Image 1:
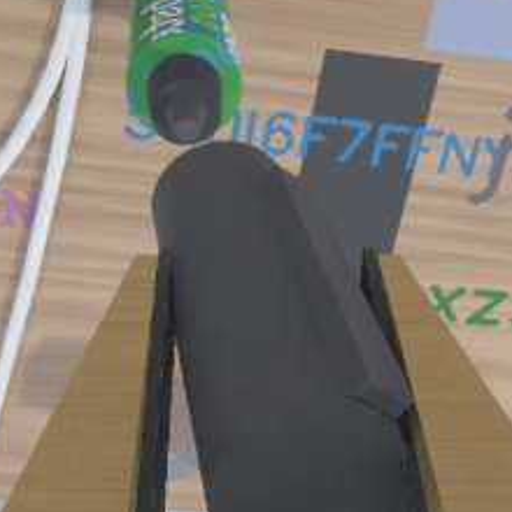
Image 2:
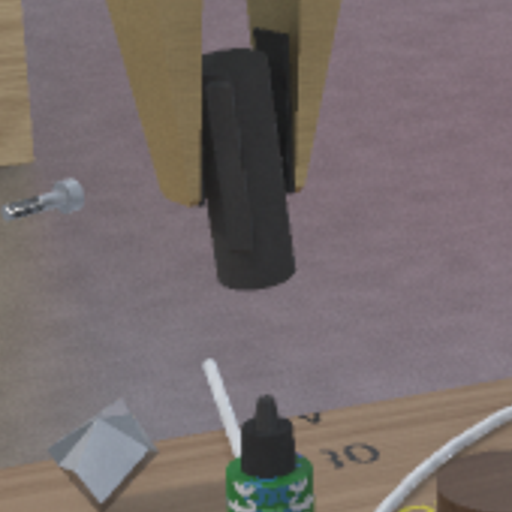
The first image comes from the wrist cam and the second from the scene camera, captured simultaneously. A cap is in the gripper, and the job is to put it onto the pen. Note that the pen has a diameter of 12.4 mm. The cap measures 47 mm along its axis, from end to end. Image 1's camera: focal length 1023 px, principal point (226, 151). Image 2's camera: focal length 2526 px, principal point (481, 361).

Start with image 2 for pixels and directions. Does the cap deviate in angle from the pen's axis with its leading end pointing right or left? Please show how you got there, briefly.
Leading end at (257, 275)
30 mm back along its center line: (237, 140)
If it were straight, that would be at (250, 138)
The difference has a component of 13.2 px left
At about 4.91 px/mm, that's 13.2 / 4.91 = 2.7 mm
Its tail end leans asin(2.7 / 30) = 5° that way, so its leading end points right
Answer: Right

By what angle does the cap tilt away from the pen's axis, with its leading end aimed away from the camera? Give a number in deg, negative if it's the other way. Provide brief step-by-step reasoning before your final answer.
Leading end at (257, 275)
30 mm back along its center line: (237, 140)
If it were straight, that would be at (250, 138)
The difference has a component of 1.5 px toward the camera
At about 1.48 px/mm, that's 1.5 / 1.48 = 1.0 mm
Its tail end leans asin(1.0 / 30) = 2° that way, so its leading end points away from the camera
Answer: 2

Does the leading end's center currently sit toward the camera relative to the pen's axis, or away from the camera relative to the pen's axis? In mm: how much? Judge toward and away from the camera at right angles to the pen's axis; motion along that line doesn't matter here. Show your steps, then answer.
Image 2: leading end at (257, 275), pen at (265, 398)
Image 1: leading end at (220, 201), pen at (187, 130)
Let g be the gap along the axis, d the offset away from image 2's camera, and s the offset to the right in image 2
s ≈ -0.7 mm
In image 2 it looks 25.9 mm out along the axis: 0.92 g + 0.4 d = 25.9
In image 1 it looks 8.7 mm out along the axis: 0.42 g + 0.79 d - 0.45 s = 8.7
Solving: g = 30.6 mm, d = -5.7 mm
Answer: Toward, 5.7 mm
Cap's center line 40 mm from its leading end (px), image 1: (291, 429)
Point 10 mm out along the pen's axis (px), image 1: (189, 160)
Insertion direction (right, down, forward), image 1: [-0.06, -0.43, 0.90]
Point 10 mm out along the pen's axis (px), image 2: (264, 355)
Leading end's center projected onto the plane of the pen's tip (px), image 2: (263, 409)
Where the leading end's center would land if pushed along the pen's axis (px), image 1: (208, 101)
